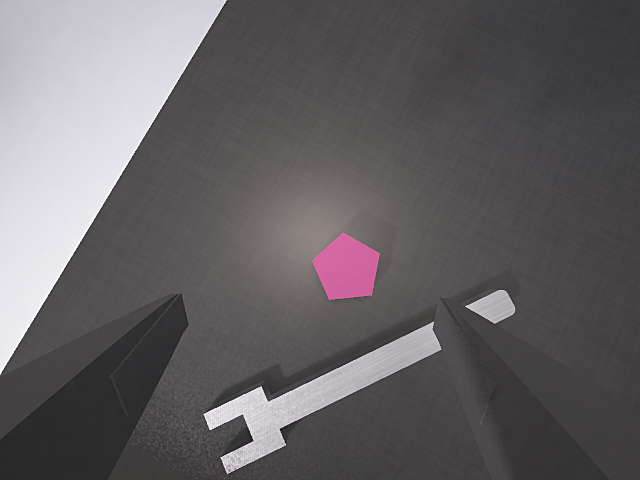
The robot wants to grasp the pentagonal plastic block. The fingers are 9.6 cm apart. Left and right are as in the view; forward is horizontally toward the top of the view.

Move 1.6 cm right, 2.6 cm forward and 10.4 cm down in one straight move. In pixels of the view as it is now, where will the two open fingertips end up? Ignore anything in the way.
[274, 256] and [400, 258]

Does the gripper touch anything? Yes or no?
No
